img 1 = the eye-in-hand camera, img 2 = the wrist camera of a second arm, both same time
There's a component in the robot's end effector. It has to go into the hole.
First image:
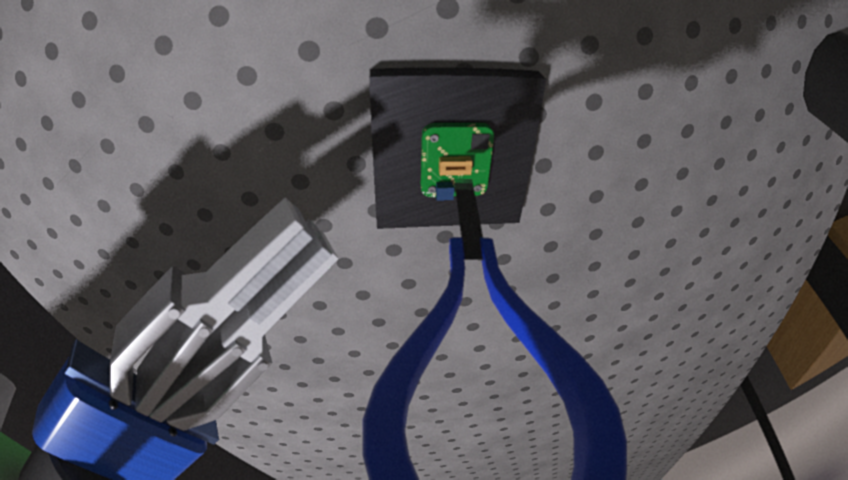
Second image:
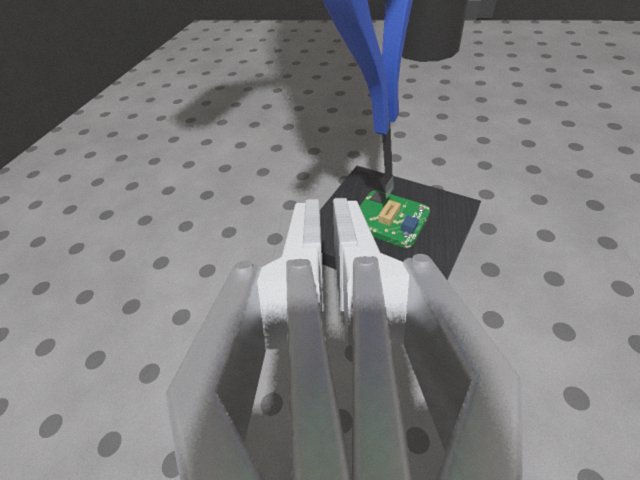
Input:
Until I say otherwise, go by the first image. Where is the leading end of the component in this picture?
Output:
[462, 179]
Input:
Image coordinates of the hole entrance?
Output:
[456, 168]
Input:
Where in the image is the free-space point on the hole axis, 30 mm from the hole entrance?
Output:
[466, 204]
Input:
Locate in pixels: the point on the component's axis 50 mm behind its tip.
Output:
[473, 245]
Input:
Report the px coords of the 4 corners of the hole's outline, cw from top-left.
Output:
[446, 167], [466, 166], [465, 169], [445, 170]
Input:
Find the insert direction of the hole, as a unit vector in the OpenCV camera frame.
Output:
[-0.09, -0.66, 0.75]
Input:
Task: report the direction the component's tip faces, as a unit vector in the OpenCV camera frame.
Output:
[0.00, -0.61, 0.79]
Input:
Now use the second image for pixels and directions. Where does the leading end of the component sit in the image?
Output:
[389, 193]
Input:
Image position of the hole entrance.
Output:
[389, 209]
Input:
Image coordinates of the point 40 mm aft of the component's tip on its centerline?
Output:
[386, 136]
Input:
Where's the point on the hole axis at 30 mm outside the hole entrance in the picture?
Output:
[392, 170]
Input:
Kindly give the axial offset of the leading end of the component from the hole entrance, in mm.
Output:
11.8 mm
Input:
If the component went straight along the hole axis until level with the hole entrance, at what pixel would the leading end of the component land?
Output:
[388, 207]
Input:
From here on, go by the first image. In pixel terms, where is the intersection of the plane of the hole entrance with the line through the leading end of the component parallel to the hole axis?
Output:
[458, 166]
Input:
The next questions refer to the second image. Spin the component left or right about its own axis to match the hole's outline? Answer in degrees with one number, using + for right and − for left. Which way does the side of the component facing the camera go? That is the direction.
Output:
2
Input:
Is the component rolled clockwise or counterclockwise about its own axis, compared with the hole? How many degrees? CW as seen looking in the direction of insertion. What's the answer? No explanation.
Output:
Clockwise, 2°
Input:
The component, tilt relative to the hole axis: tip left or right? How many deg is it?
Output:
Right, 5°
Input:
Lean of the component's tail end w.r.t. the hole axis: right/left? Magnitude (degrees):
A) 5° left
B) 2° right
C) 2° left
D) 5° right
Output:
A
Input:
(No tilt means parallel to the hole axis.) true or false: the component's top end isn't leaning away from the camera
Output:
true
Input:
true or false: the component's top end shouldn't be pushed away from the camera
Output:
false
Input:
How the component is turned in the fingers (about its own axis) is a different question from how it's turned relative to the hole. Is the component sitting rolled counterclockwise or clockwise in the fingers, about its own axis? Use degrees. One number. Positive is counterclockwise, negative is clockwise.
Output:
-2
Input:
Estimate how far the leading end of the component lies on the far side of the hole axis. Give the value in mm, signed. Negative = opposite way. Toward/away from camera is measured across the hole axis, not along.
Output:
1.7
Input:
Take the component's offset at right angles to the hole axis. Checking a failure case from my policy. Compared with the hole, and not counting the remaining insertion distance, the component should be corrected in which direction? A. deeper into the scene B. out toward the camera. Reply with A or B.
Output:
B
